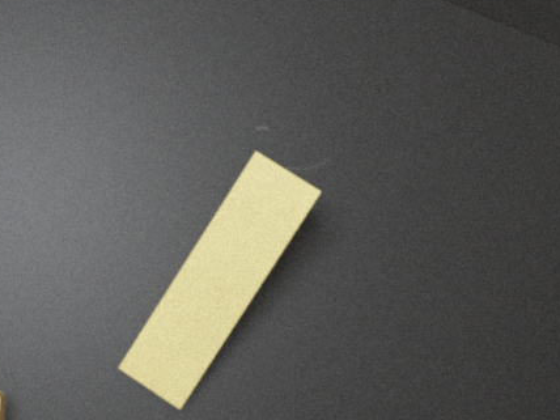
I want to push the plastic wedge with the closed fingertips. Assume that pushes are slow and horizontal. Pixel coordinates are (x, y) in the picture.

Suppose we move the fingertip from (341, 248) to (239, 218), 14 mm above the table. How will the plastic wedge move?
It slides, and turns counterclockwise by about 25° (seen from above).
